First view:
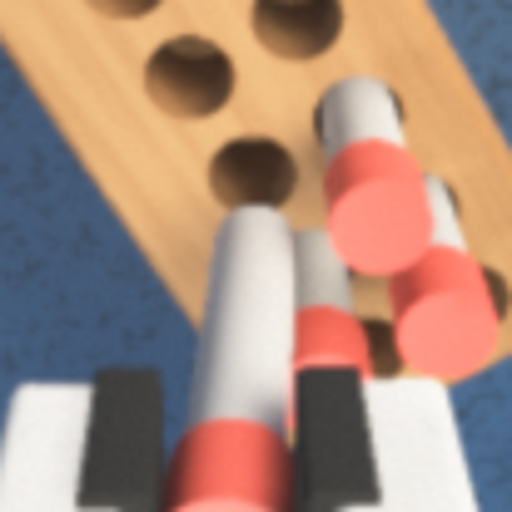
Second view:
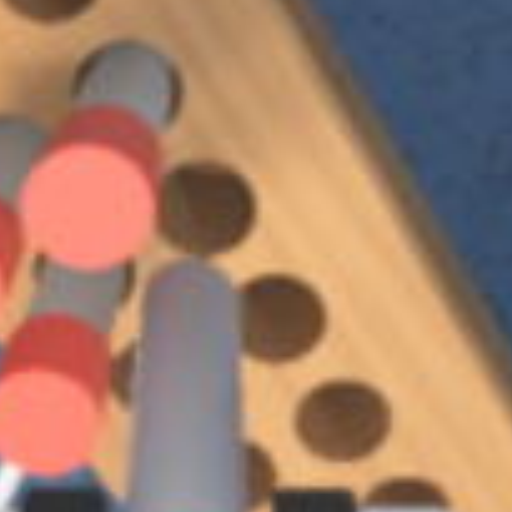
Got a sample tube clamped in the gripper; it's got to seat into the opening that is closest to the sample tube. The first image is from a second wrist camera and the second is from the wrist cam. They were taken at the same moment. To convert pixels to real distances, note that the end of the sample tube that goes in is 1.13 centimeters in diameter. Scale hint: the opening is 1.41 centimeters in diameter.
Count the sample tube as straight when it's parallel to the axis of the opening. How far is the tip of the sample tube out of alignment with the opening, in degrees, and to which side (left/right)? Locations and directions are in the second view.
3 degrees, left

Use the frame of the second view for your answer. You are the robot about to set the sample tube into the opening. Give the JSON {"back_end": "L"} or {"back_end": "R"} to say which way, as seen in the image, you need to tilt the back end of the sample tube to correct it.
{"back_end": "L"}

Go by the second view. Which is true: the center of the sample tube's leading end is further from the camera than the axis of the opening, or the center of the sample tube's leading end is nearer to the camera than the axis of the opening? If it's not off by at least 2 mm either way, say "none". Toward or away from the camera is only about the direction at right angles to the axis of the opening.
none

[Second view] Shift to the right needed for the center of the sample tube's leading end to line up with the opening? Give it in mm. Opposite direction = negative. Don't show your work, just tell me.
0
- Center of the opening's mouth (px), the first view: [252, 175]
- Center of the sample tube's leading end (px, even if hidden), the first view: [255, 238]
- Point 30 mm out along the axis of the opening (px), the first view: [253, 262]
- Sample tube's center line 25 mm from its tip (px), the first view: [247, 326]
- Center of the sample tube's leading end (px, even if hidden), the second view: [190, 297]
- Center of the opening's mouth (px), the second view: [203, 209]
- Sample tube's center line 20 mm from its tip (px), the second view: [187, 380]
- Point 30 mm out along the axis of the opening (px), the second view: [189, 310]
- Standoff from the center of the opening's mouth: 25 mm
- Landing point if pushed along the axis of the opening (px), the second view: [201, 216]
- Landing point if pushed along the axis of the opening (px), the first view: [254, 170]
